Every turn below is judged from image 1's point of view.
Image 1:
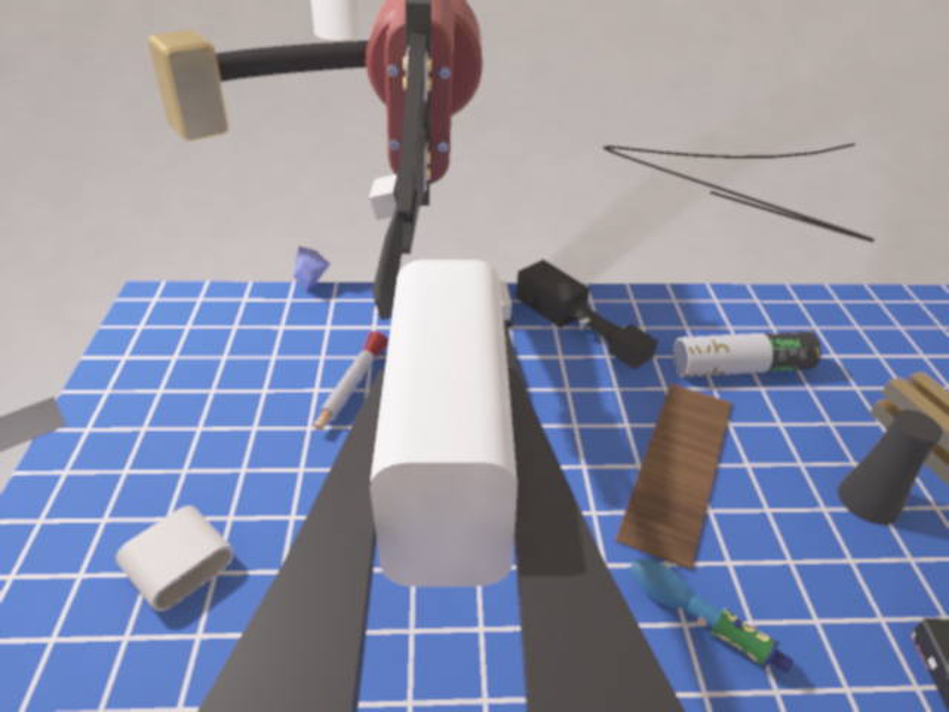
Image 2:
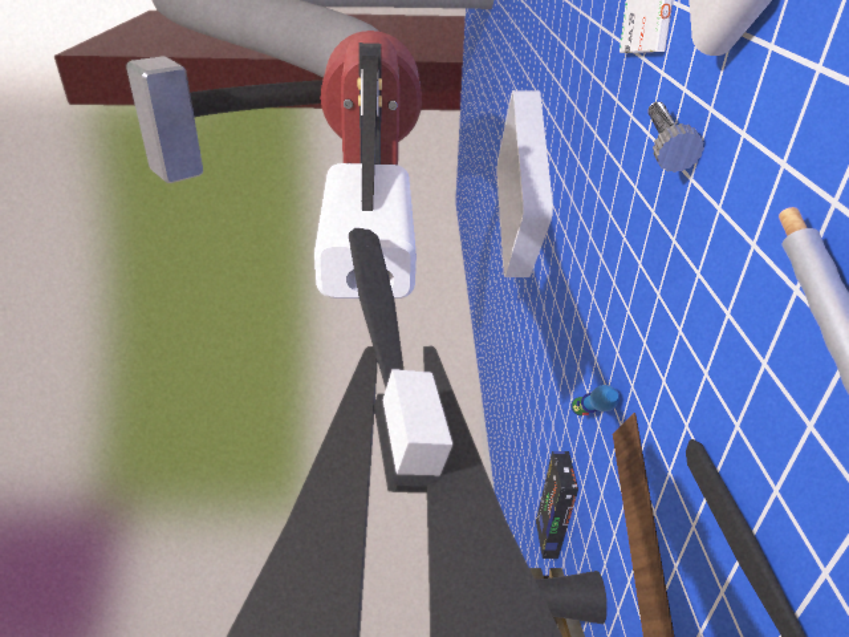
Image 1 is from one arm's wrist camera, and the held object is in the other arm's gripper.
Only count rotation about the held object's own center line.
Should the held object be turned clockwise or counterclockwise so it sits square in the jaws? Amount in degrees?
15° clockwise
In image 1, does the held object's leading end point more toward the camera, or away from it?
Toward
